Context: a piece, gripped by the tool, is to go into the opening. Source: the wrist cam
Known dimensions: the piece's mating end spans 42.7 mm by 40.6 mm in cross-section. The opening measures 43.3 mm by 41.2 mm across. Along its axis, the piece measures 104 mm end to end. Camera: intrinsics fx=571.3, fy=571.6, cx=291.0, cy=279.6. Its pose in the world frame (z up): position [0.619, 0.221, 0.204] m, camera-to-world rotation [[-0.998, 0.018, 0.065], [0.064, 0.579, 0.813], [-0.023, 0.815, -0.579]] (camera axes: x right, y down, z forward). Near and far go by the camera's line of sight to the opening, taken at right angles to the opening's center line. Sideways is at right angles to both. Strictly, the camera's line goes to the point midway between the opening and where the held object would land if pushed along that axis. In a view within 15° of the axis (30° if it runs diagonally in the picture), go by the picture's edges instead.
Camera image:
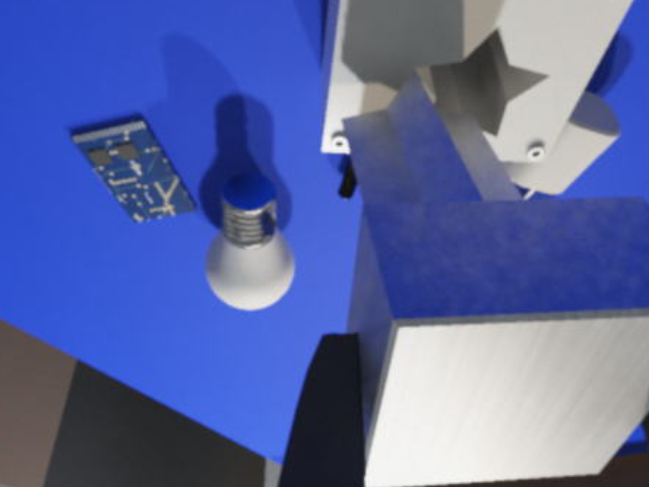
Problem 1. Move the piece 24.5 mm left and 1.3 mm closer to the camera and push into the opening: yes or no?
No. That move goes the wrong way. Tilt the piece's back end 9° left and 8° farther from the camera, pivoting on its tip. Move the piece 24.5 mm right and 1.3 mm closer to the camera. Then push it straight in.
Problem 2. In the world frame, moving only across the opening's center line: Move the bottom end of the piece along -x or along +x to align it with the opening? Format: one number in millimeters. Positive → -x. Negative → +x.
+23.1
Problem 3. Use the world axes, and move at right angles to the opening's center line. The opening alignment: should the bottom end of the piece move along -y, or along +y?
-y
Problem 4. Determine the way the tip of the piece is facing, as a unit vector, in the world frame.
[0.11, 0.17, -0.98]
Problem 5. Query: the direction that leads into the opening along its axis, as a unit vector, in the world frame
[0.00, 0.00, -1.00]
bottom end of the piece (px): (403, 136)
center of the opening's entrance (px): (475, 91)
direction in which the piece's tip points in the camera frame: [-0.07, -0.70, 0.71]
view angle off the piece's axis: 34°
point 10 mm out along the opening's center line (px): (480, 111)
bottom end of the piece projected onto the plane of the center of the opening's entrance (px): (400, 114)
